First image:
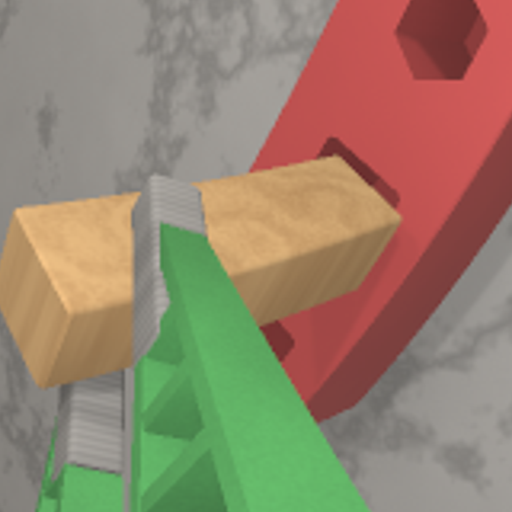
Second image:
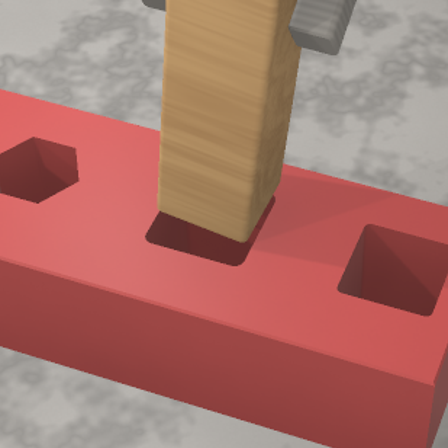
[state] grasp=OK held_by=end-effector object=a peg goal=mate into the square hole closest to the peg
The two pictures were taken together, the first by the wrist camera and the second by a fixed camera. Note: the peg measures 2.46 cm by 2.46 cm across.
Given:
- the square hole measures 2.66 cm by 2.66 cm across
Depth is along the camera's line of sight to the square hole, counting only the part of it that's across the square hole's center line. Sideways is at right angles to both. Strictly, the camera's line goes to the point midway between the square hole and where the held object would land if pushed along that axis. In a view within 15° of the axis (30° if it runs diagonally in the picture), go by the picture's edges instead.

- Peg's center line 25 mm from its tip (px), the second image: (226, 125)
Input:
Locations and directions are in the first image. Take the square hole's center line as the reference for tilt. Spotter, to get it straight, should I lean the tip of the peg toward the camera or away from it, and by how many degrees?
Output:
Away from the camera, 5°
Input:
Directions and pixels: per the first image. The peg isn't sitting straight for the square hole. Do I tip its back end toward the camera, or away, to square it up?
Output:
Toward
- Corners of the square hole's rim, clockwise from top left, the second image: (183, 170), (278, 195), (240, 268), (141, 240)
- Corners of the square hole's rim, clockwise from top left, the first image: (330, 132), (403, 197), (346, 281), (283, 213)
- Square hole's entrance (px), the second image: (211, 217)
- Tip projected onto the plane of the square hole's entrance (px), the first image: (354, 221)
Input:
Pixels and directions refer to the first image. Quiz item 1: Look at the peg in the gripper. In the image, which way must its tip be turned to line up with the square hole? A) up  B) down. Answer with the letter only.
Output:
B
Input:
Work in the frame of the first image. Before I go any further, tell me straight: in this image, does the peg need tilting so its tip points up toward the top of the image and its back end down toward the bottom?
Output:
No
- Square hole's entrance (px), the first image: (339, 206)
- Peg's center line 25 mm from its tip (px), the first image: (272, 245)
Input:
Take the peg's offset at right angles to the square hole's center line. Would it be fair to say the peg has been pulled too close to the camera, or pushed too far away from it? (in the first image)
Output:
pulled
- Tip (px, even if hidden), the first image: (347, 222)
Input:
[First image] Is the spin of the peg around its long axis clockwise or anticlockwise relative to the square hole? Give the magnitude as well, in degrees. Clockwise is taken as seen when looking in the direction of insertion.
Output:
1° clockwise
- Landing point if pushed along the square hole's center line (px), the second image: (219, 202)
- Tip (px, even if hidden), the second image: (219, 195)
